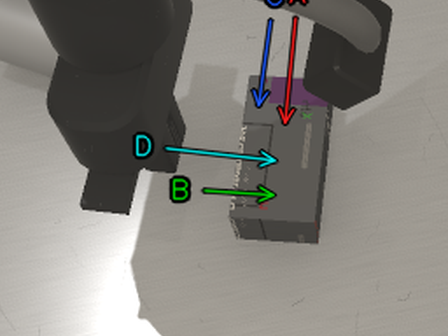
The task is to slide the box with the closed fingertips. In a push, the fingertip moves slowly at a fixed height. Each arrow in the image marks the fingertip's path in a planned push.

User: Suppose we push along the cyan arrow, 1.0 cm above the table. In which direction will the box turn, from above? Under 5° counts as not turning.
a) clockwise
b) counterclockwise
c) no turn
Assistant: c
